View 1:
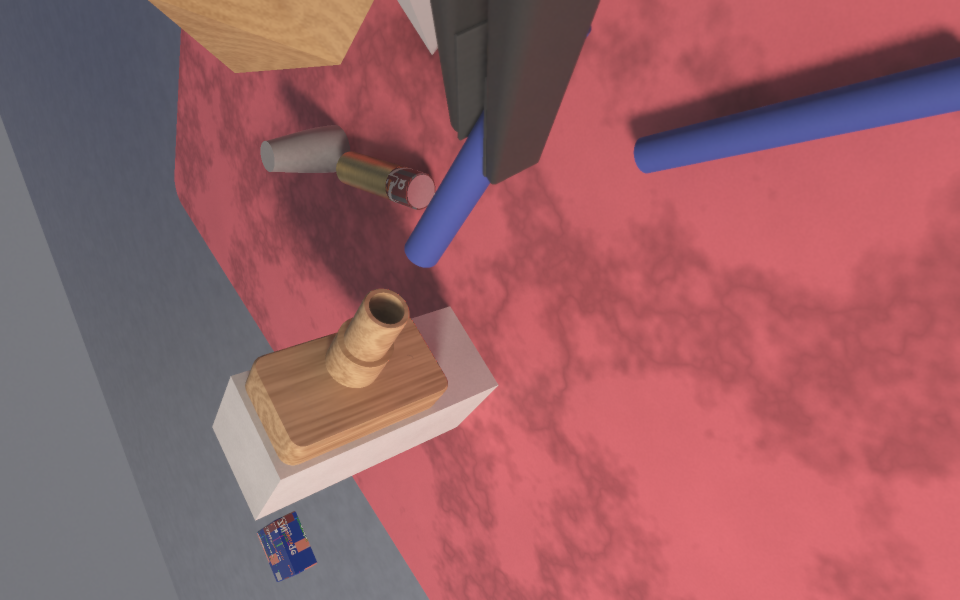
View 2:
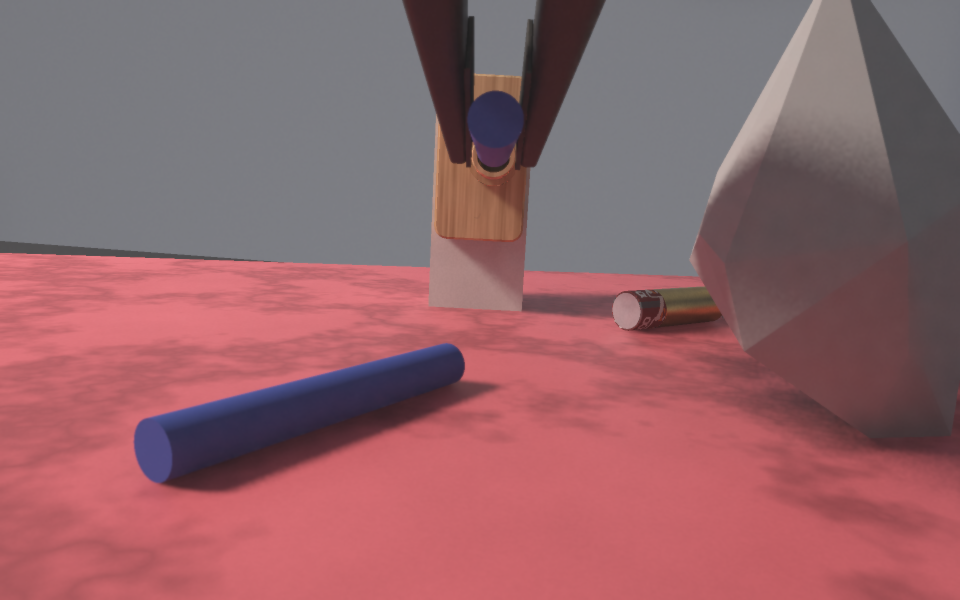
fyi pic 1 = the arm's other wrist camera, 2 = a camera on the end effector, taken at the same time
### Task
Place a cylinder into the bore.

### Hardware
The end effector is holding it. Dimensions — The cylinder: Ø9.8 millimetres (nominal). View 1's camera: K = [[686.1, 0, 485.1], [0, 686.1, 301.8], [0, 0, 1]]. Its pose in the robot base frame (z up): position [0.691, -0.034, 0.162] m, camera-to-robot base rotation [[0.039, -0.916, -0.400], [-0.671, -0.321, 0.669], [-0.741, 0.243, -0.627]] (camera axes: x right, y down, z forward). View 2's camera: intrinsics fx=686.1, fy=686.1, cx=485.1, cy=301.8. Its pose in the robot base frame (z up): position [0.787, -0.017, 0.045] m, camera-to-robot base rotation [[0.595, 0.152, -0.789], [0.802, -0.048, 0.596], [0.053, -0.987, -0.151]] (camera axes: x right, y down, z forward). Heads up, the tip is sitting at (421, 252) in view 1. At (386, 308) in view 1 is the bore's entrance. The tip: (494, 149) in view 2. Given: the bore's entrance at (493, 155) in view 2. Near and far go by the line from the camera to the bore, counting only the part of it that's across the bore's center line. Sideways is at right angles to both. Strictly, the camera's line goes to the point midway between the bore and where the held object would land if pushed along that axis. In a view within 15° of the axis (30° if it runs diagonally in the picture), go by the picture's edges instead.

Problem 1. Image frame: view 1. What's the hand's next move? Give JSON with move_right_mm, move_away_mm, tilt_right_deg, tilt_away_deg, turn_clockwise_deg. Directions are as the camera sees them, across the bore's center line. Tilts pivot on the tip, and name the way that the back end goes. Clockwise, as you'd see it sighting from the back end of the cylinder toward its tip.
{"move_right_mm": 0.0, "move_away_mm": 0.0, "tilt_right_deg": 0, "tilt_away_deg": 0, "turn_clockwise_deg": 0}
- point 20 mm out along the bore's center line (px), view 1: (411, 269)
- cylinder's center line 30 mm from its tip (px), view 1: (469, 176)
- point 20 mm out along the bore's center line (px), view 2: (493, 151)
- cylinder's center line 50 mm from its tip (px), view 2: (494, 132)
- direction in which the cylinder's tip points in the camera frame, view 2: [0.01, -0.15, 0.99]
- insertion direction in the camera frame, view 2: [0.01, -0.15, 0.99]
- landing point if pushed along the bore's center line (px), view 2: (493, 155)
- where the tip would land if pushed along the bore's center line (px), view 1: (387, 308)
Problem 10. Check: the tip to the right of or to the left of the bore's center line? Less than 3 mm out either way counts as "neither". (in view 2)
neither
